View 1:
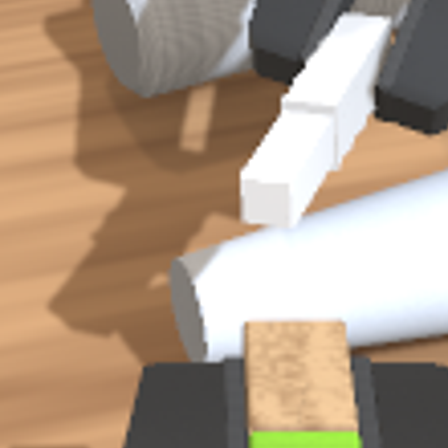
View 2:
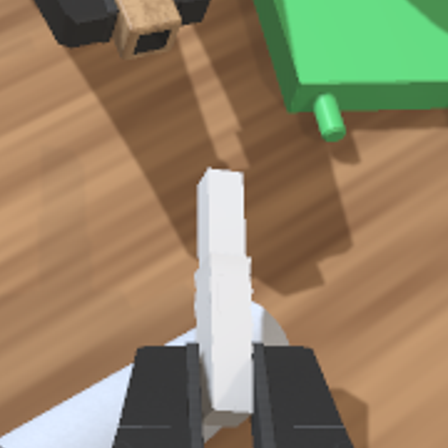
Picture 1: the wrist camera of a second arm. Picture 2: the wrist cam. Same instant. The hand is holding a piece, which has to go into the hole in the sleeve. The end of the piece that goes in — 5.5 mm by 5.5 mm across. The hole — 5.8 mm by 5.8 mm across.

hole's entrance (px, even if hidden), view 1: (292, 358)
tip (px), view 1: (266, 203)
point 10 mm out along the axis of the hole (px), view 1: (287, 296)
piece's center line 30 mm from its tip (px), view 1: (348, 73)
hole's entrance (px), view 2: (152, 41)
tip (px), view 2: (219, 178)
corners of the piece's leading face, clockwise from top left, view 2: (207, 167), (242, 172), (231, 188), (197, 184)
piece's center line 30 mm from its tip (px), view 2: (224, 364)
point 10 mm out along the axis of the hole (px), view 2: (173, 93)
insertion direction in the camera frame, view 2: [-0.34, -0.90, 0.26]
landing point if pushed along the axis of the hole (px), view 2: (160, 38)
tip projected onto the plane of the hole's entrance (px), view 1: (277, 353)
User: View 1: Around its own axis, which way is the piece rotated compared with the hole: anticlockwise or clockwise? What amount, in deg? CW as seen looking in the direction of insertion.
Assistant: clockwise, 4°
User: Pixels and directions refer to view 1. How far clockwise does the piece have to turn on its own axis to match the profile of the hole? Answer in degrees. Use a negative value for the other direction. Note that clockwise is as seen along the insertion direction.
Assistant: -4
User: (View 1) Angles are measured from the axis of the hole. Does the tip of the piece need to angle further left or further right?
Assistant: Further right
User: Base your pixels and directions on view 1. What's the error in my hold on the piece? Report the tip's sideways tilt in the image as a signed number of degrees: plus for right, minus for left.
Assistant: -21°
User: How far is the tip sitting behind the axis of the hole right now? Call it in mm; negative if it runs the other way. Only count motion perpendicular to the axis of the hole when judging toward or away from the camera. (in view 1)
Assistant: -0.7
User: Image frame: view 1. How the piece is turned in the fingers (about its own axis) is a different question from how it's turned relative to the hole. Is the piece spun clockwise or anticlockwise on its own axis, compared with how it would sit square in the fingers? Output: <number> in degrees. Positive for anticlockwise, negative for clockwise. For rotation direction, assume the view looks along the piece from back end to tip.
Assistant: -15
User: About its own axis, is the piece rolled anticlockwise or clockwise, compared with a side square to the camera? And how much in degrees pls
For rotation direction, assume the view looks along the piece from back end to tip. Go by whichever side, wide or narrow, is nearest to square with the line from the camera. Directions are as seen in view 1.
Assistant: clockwise, 30°
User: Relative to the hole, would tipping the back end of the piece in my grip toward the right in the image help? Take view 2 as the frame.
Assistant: Yes
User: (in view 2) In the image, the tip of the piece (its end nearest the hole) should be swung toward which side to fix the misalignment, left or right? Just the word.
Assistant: left
